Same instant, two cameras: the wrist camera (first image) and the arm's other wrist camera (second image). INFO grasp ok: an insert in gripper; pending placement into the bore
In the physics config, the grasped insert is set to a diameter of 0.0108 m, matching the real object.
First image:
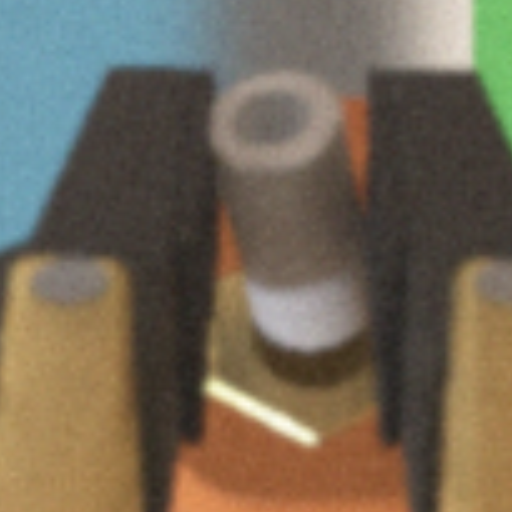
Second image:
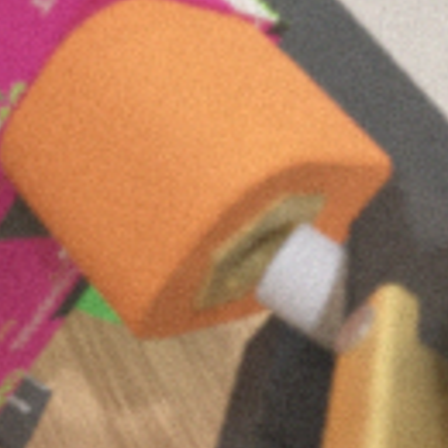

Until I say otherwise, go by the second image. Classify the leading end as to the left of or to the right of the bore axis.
right

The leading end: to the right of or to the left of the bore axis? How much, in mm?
right, 0.9 mm

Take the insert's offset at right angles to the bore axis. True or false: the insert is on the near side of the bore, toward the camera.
False

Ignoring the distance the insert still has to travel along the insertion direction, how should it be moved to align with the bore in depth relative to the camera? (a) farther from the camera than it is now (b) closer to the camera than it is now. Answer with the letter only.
b

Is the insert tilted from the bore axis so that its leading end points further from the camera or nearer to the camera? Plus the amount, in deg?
nearer, 7.7 degrees
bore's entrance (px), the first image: (313, 332)
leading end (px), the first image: (314, 298)
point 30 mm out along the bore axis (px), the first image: (319, 141)
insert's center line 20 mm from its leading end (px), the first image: (276, 134)
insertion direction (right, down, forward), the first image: [0.01, 0.65, 0.76]
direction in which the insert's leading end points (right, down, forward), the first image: [0.17, 0.79, 0.59]
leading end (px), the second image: (281, 262)
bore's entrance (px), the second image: (262, 254)
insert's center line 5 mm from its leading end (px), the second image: (316, 286)
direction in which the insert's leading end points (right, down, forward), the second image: [-0.83, -0.54, 0.13]
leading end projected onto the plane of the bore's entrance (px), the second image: (272, 253)
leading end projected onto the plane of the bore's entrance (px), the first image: (314, 306)
